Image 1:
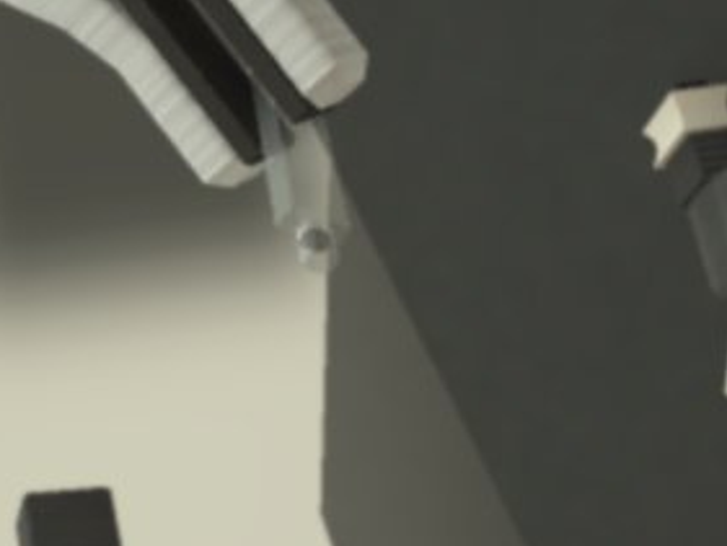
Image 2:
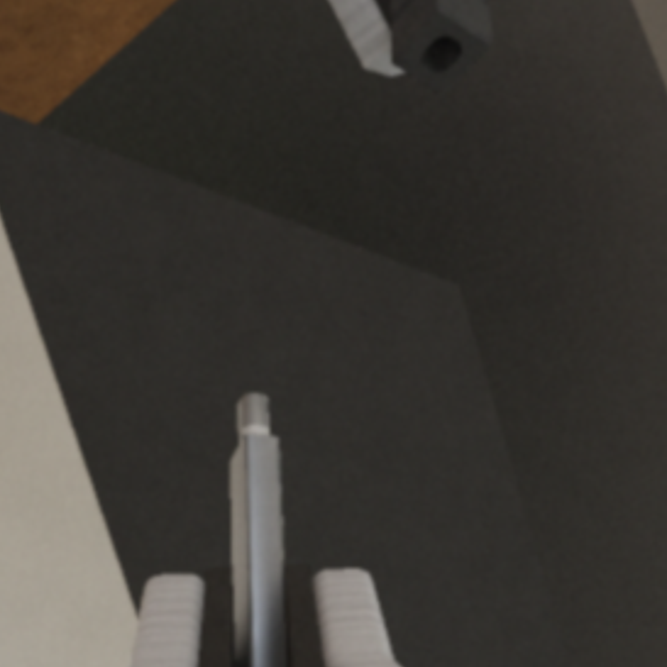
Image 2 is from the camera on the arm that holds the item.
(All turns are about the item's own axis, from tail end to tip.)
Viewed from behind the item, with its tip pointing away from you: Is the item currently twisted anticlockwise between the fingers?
no
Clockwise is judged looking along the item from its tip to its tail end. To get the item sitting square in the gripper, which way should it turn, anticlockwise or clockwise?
clockwise
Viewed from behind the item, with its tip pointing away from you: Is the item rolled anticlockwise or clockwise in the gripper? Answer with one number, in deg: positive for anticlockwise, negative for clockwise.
-13
